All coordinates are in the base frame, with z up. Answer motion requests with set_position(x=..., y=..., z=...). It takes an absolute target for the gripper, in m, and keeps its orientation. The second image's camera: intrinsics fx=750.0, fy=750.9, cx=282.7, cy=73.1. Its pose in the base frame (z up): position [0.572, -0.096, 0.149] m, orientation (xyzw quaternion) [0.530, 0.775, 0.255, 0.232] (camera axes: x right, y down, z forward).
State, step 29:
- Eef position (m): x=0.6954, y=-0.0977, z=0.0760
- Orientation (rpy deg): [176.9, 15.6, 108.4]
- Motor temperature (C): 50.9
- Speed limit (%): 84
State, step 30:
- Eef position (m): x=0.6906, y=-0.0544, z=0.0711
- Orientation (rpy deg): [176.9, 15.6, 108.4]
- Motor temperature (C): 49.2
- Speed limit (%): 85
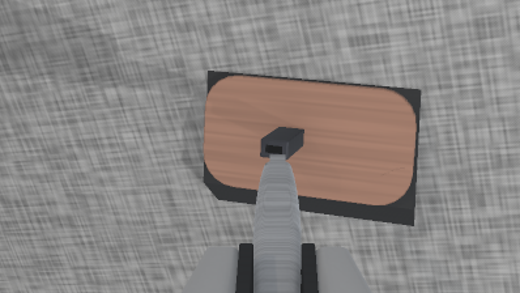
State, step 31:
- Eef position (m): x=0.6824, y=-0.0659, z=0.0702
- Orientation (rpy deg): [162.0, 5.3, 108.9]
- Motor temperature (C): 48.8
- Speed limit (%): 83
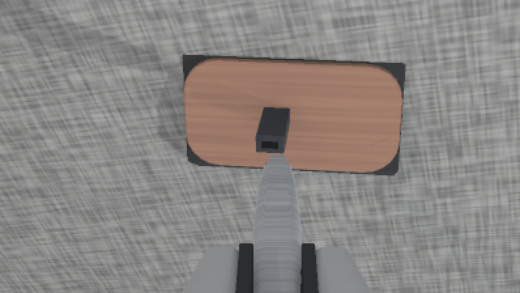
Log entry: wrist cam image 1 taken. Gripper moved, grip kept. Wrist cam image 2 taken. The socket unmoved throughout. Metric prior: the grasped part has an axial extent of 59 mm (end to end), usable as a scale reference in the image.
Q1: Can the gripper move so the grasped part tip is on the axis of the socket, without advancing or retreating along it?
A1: set_position(x=0.6826, y=-0.0683, z=0.0700)

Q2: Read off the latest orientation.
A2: [162.0, 5.3, 108.9]

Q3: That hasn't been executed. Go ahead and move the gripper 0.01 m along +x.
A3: set_position(x=0.6924, y=-0.0659, z=0.0702)
